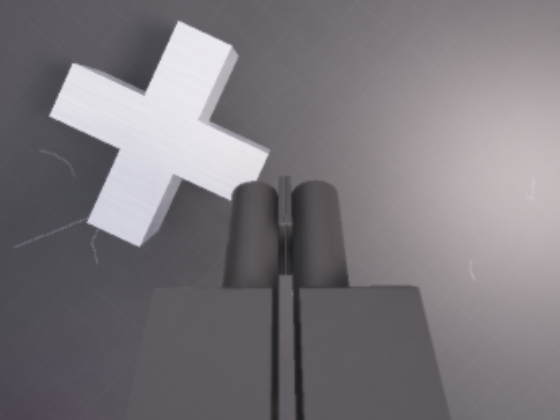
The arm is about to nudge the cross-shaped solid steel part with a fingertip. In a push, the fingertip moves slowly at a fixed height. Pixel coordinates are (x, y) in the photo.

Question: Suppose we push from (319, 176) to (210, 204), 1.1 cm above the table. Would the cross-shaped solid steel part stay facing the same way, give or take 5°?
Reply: No.
